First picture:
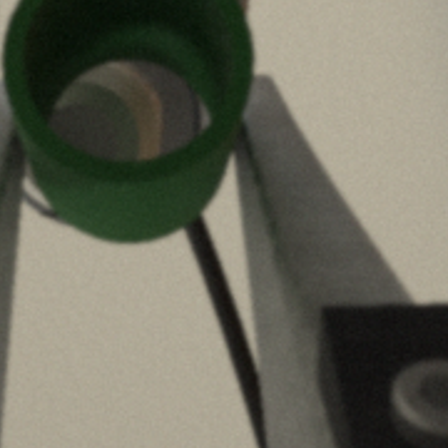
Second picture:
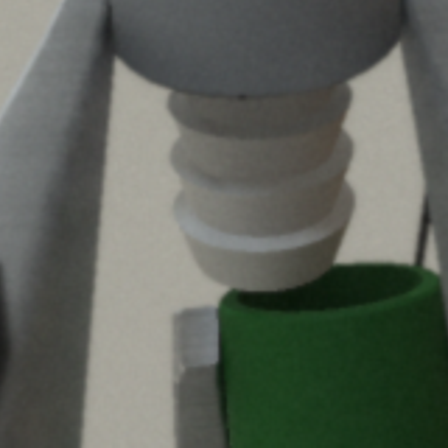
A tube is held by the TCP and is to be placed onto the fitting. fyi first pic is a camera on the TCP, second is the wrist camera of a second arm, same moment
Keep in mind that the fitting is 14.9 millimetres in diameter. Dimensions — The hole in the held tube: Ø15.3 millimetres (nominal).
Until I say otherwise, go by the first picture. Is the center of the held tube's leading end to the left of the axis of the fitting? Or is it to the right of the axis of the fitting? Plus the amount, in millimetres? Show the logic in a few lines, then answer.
Leading end at [129, 141], fitting at [78, 143]
Gap along the axis ≈ 3.2 mm
Pushed straight on, it lands at [131, 137]
Its miss has a component of 53.7 px to the right
Scale that way ≈ 10.64 px/mm
Offset = 53.7 / 10.64 = 5.0 mm
Answer: 5.0 mm right

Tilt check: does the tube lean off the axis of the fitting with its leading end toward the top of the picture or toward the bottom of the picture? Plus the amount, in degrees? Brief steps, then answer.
Leading end at [129, 141]
20 mm back along its center line: [128, 81]
If it were straight, that would be at [113, 171]
The difference has a component of 87.9 px toward the top of the picture
At about 13.17 px/mm, that's 87.9 / 13.17 = 6.7 mm
Its tail end leans asin(6.7 / 20) = 20° that way, so its leading end points toward the bottom of the picture
Answer: 20° down

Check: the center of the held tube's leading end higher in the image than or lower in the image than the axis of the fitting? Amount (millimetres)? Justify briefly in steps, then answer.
Leading end at [129, 141], fitting at [78, 143]
Gap along the axis ≈ 3.2 mm
Pushed straight on, it lands at [131, 137]
Its miss has a component of 5.8 px toward the top of the picture
Scale that way ≈ 10.79 px/mm
Offset = 5.8 / 10.79 = 0.5 mm
Answer: 0.5 mm higher

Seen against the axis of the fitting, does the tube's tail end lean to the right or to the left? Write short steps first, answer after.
Leading end at [129, 141]
20 mm back along its center line: [128, 81]
If it were straight, that would be at [113, 171]
The difference has a component of 13.8 px to the right
At about 13.0 px/mm, that's 13.8 / 13.0 = 1.1 mm
Its tail end leans asin(1.1 / 20) = 3° that way, so its leading end points to the left
Answer: Right

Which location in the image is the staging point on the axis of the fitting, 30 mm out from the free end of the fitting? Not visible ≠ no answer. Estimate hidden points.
[35, 191]

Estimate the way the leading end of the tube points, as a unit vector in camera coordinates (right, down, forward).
[-0.03, 0.41, 0.91]

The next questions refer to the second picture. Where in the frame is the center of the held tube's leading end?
[330, 287]

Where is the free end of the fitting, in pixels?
[266, 251]

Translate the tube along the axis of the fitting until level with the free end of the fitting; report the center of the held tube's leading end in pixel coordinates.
[328, 251]
